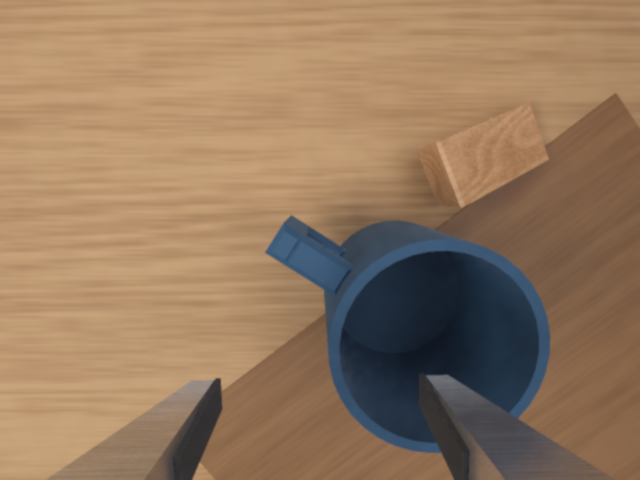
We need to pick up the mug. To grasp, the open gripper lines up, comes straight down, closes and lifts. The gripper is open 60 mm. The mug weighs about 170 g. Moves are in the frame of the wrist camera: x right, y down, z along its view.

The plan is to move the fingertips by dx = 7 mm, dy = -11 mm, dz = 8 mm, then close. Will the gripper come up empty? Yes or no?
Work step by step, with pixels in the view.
Open fingertips: (248, 351) and (433, 347)
Their height above the table: 71 mm
Way in: clear.
The fingers overlap it by 5 mm from their tips.
Width at the pads: 4 mm
Once gripped, the pads press on it head-on.
Weight: about 170 g
Center of mass: (395, 301), 28 mm horizontally from the middle of where it's gripped
The pads can hold that.
Answer: No
